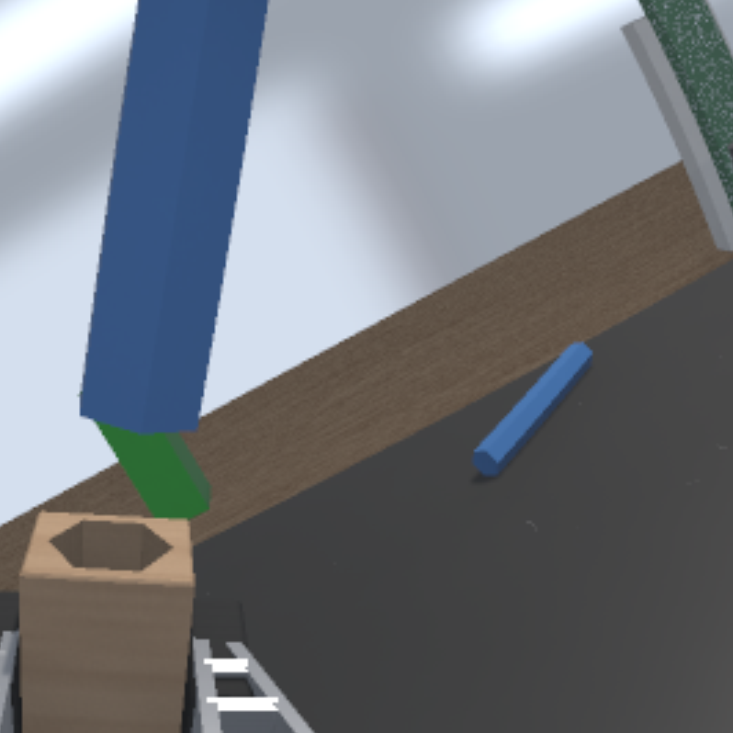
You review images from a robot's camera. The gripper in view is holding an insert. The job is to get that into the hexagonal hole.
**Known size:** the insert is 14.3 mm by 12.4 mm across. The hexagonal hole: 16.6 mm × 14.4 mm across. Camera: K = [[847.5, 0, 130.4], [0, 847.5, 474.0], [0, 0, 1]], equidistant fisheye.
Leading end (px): (136, 413)
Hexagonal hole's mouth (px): (110, 544)
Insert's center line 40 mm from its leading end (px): (194, 41)
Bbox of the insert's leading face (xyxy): [79, 396, 196, 433]
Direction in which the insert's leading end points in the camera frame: [-0.14, 0.93, 0.34]
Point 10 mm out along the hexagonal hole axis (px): (113, 473)
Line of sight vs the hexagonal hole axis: 64°
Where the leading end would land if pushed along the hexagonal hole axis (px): (127, 591)
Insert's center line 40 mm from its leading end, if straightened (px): (156, 35)
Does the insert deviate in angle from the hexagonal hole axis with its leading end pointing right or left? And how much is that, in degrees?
Left, 6°
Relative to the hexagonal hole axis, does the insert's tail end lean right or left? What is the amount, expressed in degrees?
Right, 6°
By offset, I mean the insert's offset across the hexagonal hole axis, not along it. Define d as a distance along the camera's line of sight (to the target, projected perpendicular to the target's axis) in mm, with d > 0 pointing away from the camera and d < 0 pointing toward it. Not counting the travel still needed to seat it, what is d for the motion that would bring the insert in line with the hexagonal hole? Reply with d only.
13
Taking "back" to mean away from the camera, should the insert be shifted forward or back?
back
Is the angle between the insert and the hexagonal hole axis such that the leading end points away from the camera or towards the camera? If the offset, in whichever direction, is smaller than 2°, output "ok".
ok
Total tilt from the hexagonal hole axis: 6°
